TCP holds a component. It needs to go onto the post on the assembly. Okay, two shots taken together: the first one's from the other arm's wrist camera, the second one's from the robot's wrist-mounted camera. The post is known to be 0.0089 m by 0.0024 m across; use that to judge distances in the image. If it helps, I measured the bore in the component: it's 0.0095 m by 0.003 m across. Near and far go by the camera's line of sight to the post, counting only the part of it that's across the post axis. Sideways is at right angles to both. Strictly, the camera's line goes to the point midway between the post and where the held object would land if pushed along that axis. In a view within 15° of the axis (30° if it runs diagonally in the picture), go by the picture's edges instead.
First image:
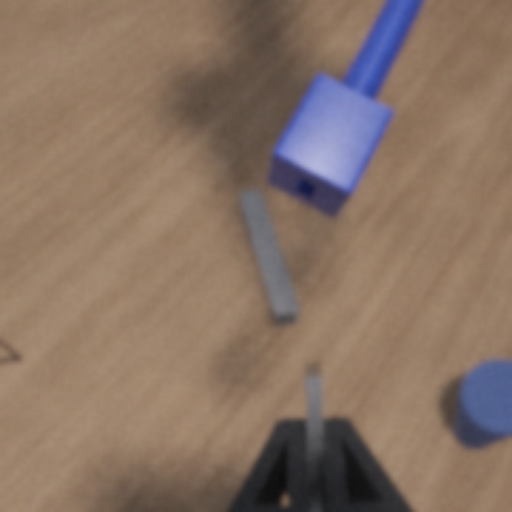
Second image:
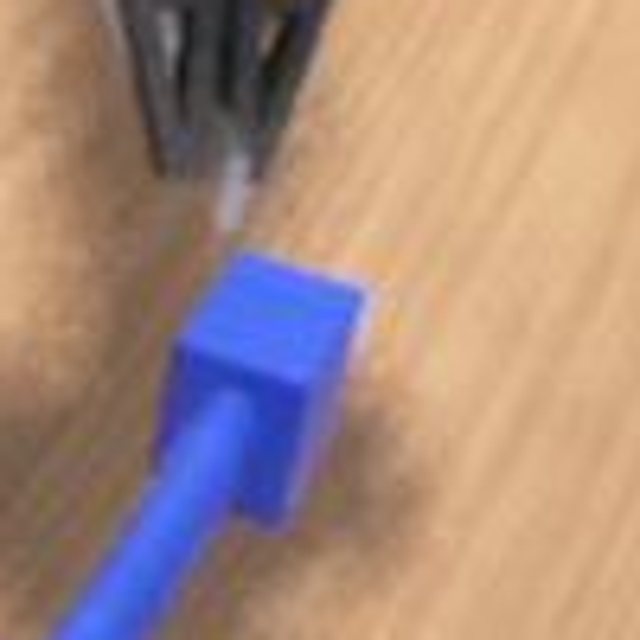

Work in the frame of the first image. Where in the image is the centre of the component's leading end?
(305, 188)

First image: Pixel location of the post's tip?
(313, 369)

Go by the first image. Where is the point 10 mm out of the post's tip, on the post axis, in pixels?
(312, 311)

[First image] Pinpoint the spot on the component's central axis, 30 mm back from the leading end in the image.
(382, 45)

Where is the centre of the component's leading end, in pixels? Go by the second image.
(284, 340)

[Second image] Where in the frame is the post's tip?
(233, 192)

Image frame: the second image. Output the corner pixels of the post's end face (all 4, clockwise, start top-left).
(229, 156), (249, 157), (238, 228), (217, 226)

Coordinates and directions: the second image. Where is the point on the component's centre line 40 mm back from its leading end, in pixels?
(107, 622)

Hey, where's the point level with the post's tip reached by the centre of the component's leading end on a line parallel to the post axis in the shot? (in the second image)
(234, 222)

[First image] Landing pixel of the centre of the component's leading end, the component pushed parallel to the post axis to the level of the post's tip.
(307, 363)

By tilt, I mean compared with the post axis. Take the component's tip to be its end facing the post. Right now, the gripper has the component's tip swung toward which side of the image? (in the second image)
Right

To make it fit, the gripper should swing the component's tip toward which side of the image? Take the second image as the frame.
Left

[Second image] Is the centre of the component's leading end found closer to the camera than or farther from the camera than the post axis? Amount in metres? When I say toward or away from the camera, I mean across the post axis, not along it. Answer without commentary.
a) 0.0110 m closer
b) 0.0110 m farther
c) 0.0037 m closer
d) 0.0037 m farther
d

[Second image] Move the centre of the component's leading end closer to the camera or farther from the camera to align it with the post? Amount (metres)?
Closer, 0.0037 m

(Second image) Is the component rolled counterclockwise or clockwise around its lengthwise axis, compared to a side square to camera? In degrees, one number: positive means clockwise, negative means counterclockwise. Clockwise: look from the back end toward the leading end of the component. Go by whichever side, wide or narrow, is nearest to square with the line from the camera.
-14
